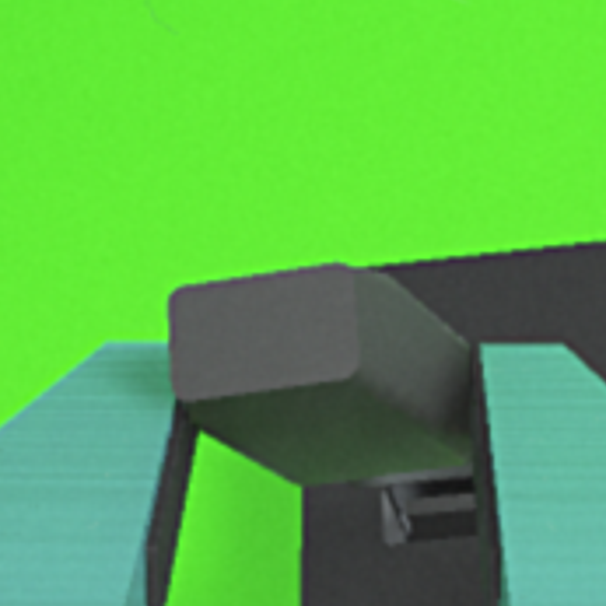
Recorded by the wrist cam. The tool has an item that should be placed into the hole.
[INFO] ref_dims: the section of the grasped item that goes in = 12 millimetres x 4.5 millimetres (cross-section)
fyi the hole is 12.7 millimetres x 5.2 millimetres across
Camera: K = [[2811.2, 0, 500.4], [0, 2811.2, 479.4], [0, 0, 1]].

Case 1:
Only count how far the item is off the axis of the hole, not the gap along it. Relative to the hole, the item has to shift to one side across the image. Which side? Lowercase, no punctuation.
right
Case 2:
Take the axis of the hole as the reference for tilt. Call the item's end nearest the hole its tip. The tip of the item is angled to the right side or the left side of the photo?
It is angled to the right side.
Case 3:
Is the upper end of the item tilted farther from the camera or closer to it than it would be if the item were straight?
closer
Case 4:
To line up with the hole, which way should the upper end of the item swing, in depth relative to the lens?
Away from the lens
